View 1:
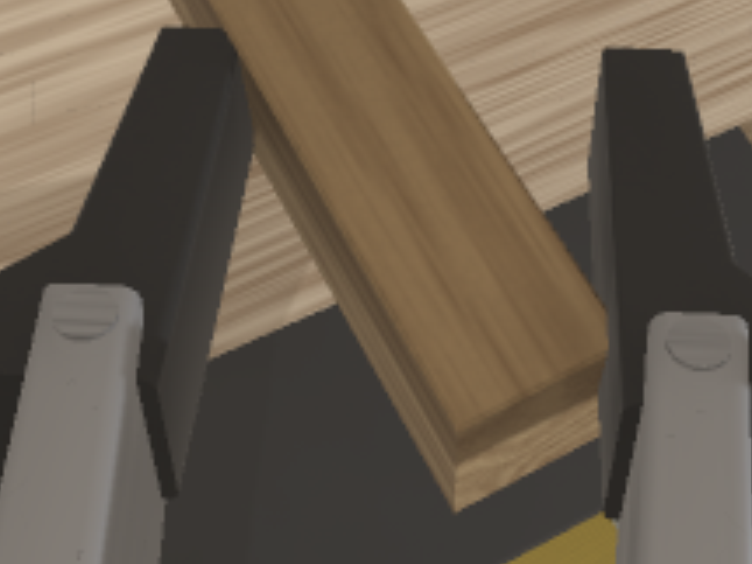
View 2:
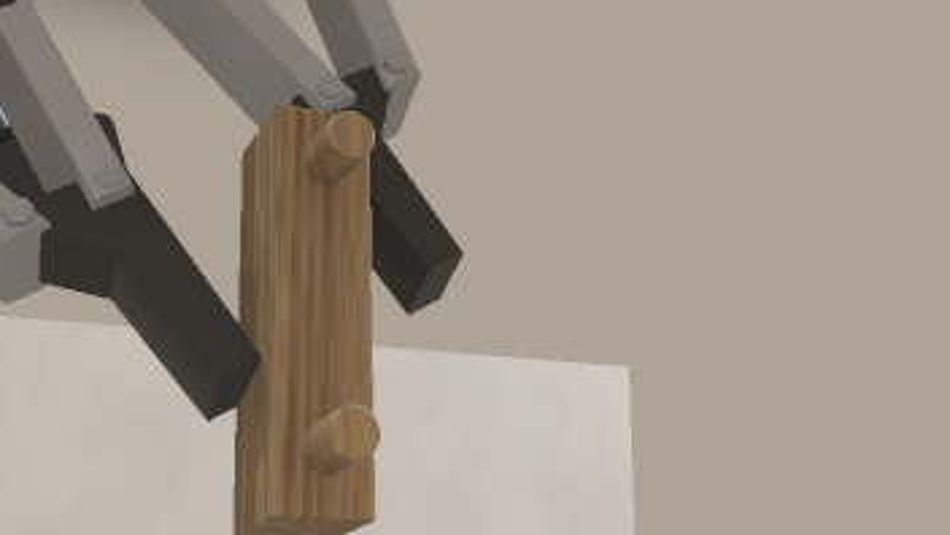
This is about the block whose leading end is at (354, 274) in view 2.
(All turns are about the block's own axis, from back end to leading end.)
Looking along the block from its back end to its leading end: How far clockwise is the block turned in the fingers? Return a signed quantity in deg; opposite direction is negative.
-31

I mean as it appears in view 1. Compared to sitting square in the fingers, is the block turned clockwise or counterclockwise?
Counterclockwise

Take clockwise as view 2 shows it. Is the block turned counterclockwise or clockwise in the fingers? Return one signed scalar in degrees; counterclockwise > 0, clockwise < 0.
-31
